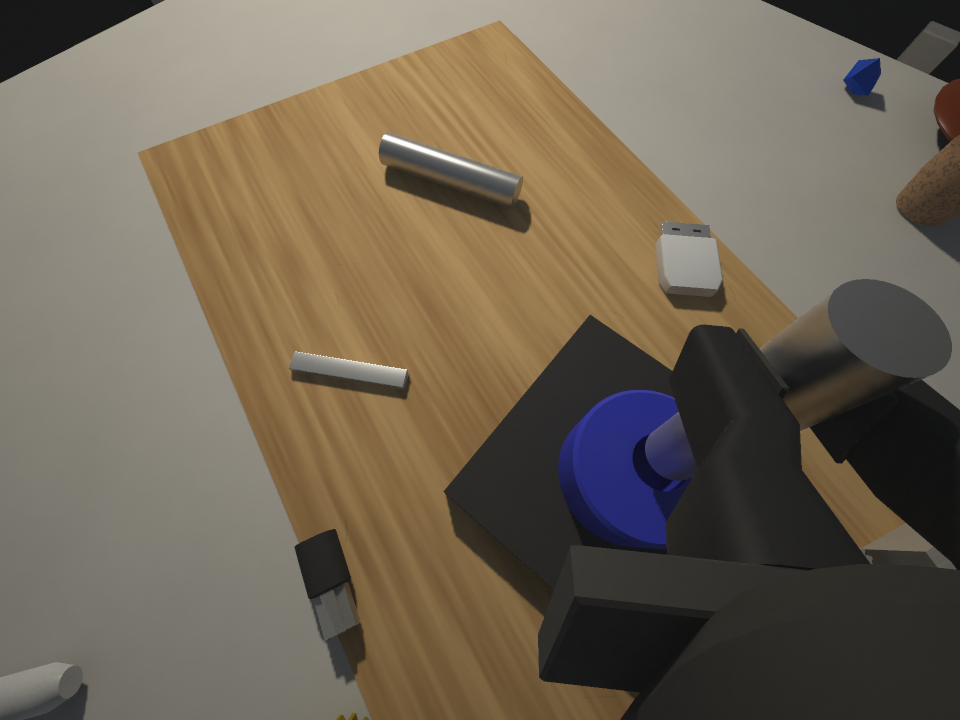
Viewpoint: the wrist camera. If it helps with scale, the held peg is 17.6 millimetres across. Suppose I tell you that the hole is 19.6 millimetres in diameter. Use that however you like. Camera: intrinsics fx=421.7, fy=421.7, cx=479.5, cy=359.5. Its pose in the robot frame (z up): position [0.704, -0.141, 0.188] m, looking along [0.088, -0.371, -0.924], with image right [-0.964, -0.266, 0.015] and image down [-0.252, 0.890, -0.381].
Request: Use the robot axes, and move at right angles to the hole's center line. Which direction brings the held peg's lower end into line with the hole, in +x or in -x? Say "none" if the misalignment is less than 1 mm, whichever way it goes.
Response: none
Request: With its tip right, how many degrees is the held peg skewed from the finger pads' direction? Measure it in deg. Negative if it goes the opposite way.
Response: 1
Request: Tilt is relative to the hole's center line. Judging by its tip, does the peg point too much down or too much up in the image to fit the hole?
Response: down
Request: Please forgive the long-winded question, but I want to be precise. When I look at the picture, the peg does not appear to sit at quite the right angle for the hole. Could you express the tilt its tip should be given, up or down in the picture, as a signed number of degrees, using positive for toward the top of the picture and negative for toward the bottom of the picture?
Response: +4°
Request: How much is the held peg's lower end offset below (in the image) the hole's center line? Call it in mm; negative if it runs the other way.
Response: -1.2
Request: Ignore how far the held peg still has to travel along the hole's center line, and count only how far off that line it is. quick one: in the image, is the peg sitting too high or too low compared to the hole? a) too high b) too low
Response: a
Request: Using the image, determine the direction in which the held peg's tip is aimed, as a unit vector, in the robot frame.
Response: [-0.03, 0.06, -1.00]
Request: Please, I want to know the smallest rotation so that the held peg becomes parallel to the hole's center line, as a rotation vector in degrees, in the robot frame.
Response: [-3, -2, 0]
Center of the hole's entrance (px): (660, 461)
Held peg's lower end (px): (672, 453)
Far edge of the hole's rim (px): (685, 451)
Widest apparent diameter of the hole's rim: 62 px
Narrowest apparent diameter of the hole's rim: 52 px
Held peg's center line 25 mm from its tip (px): (710, 430)
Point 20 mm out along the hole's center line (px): (688, 451)
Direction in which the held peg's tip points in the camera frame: [0.00, 0.44, 0.90]
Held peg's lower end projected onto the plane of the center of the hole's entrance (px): (661, 457)
